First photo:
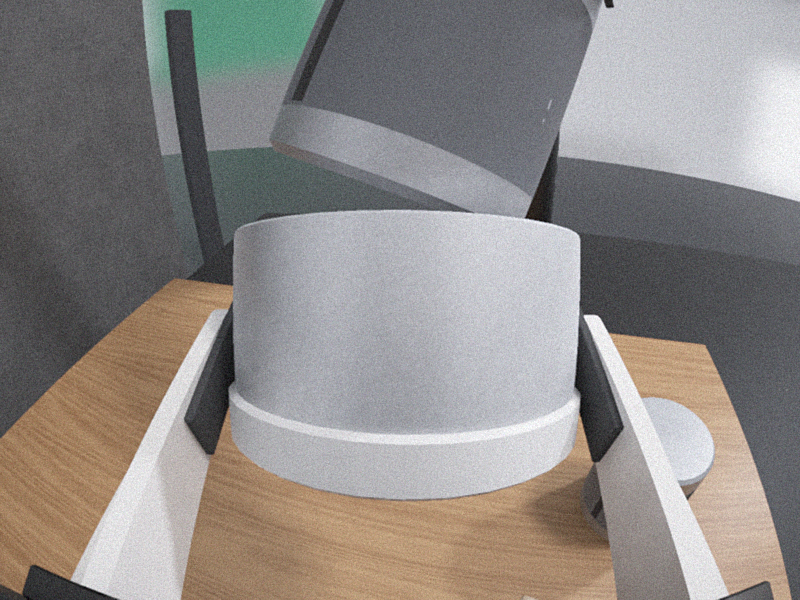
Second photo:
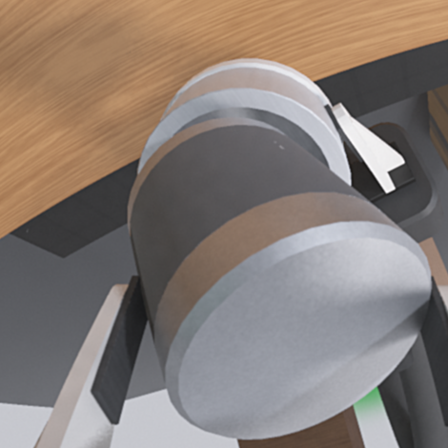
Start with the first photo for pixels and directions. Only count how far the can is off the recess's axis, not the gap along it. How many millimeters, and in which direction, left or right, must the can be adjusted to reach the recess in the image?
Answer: 4 mm, right
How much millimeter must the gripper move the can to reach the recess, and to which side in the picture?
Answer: 4 mm to the right
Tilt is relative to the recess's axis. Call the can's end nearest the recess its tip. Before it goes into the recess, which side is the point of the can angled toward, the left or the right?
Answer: It's angled toward the left.
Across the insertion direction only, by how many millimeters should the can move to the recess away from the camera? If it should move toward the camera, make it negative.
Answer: -4 mm
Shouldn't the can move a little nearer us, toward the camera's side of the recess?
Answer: Yes
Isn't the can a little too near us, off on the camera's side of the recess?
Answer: No
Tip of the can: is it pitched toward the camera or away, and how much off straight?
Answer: Away, 13°
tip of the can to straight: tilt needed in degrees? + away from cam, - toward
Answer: -13°
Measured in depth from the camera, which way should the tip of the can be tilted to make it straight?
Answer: Toward the camera
